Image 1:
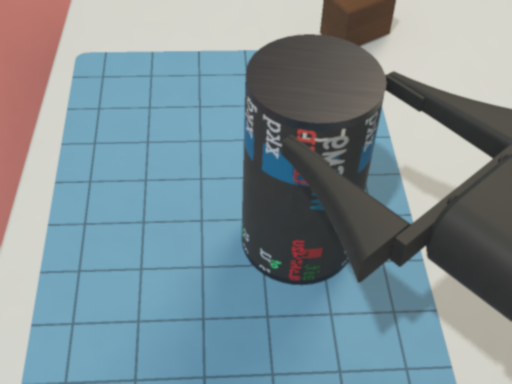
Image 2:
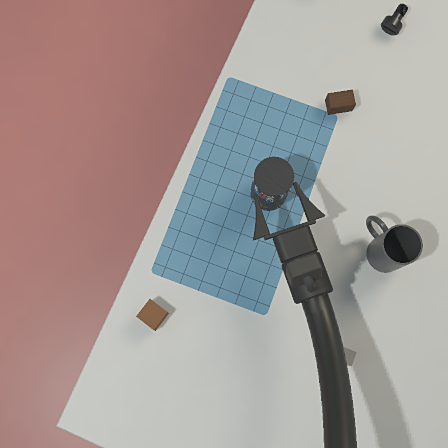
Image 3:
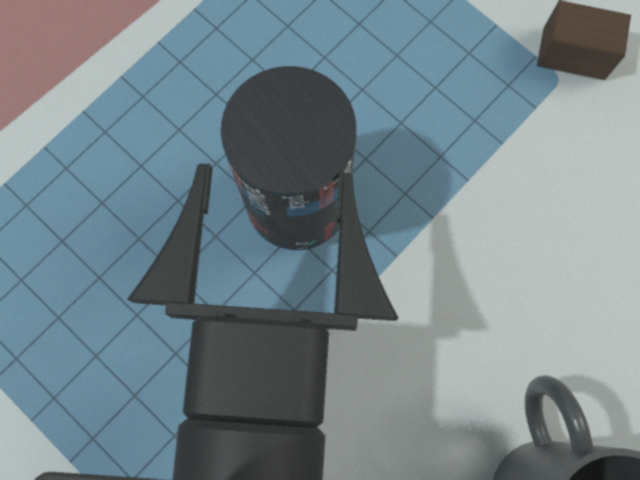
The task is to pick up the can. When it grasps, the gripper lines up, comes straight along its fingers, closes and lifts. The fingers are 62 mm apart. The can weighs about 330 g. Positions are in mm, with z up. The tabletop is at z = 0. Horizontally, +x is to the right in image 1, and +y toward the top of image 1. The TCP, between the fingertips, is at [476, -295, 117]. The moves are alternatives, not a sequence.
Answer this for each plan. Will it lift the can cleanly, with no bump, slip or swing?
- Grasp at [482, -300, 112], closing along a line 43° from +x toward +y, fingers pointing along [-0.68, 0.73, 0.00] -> No.
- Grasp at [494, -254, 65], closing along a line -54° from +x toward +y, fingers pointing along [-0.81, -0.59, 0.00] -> No.
